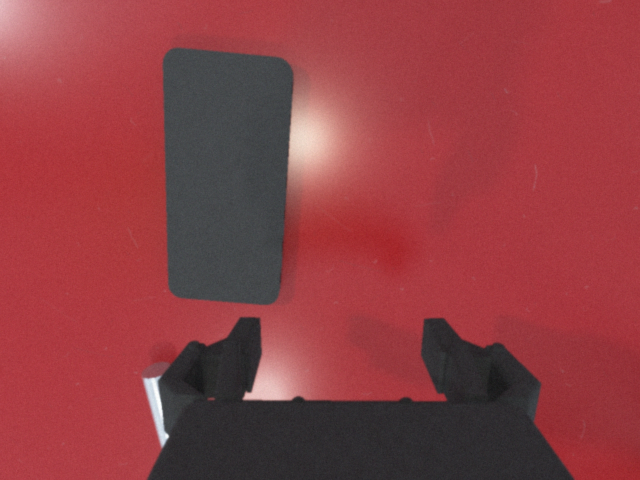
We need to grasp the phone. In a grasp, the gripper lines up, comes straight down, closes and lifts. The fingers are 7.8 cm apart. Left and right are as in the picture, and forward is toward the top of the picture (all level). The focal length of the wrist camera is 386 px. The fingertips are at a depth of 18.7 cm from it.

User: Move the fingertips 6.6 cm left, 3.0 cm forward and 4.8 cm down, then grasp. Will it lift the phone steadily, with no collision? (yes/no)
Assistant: yes

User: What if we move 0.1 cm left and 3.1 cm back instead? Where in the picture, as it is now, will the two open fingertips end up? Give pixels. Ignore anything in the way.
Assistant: (261, 390) and (414, 391)

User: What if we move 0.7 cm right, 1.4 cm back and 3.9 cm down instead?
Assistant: (284, 321) and (415, 322)

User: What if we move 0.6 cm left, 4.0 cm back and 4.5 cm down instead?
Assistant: (265, 356) and (389, 357)

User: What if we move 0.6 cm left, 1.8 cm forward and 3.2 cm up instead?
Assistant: (232, 335) and (430, 337)
